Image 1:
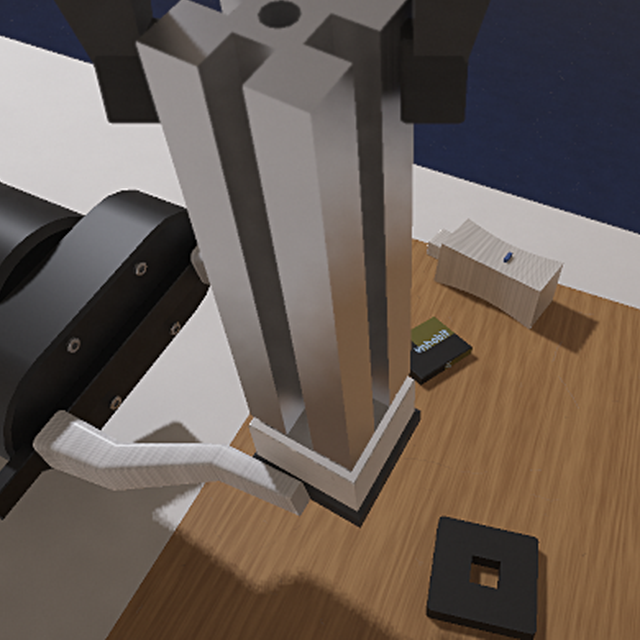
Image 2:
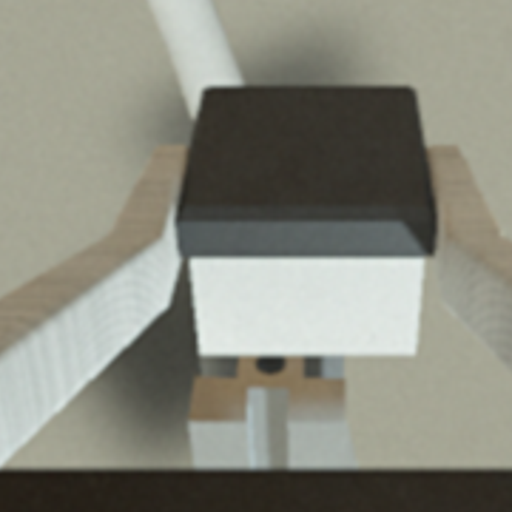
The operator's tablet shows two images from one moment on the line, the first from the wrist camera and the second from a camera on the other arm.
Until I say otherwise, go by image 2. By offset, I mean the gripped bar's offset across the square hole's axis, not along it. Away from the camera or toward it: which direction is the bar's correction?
Toward the camera.

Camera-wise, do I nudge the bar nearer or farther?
nearer

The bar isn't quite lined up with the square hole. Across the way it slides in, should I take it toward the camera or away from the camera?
toward

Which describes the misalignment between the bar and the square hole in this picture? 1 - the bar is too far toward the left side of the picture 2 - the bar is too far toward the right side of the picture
1

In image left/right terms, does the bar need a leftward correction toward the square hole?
No

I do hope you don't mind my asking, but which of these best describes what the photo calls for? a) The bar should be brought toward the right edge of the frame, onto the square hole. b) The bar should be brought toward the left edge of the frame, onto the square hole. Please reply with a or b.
a
